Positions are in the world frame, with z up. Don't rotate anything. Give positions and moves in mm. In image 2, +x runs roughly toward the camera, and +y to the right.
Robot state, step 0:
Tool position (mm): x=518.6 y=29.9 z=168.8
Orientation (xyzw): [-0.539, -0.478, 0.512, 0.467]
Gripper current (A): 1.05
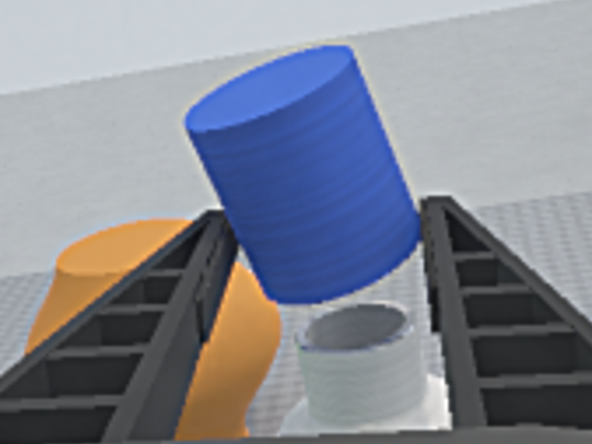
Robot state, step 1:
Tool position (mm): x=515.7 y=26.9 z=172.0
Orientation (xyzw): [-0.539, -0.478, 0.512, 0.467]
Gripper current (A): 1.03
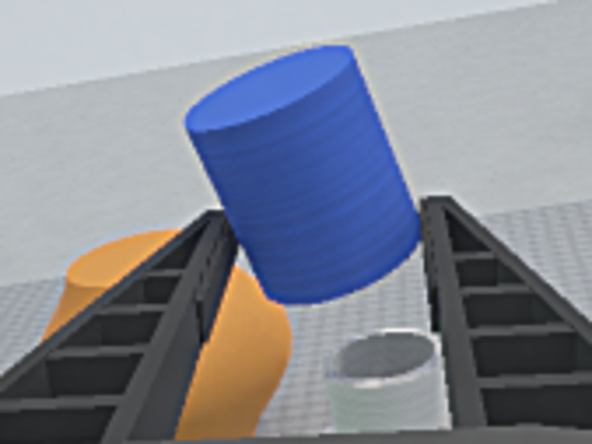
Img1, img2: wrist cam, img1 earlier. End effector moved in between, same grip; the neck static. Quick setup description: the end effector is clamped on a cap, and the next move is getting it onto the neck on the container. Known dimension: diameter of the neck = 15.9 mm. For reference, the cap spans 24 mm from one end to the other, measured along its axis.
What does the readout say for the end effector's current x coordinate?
515.7 mm
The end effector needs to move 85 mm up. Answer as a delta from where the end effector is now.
x=0.0 y=0.0 z=85.0
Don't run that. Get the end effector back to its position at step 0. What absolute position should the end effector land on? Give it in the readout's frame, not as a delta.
x=518.6 y=29.9 z=168.8
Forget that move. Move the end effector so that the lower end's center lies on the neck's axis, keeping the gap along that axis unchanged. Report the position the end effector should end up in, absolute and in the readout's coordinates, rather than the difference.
x=517.5 y=29.8 z=172.0
